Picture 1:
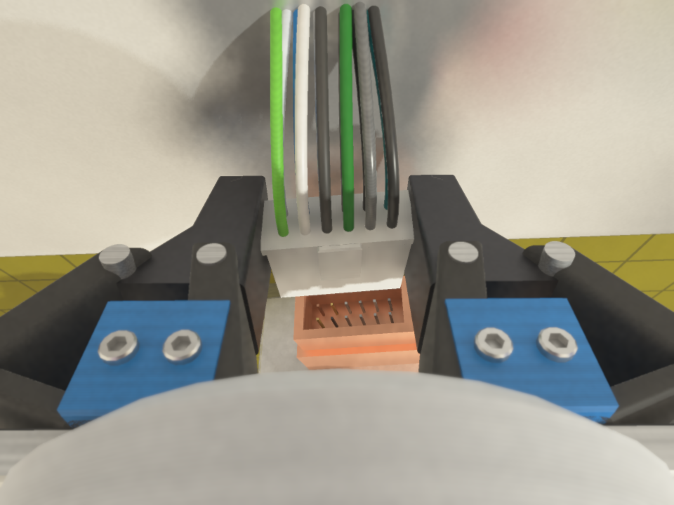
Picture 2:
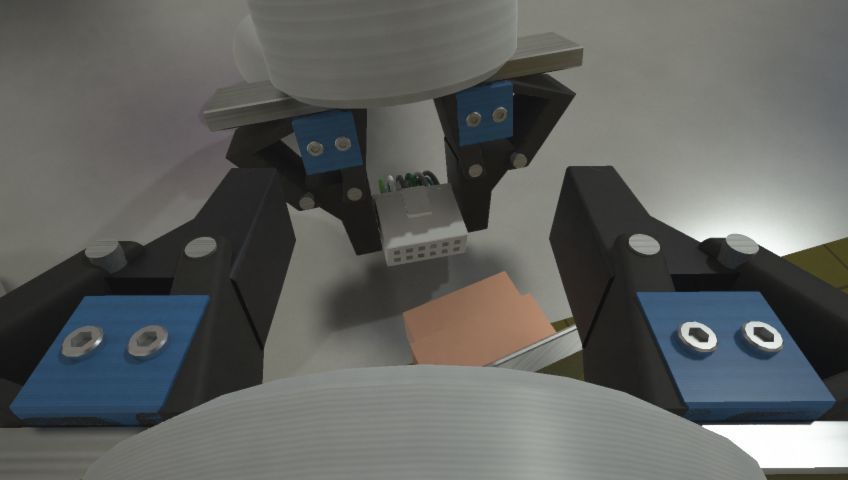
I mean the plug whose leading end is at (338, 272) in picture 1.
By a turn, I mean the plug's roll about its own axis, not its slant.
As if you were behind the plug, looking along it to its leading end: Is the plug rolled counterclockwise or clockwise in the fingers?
Counterclockwise
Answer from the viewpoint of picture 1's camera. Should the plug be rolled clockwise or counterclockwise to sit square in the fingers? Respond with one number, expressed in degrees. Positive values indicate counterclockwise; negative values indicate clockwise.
-4.2
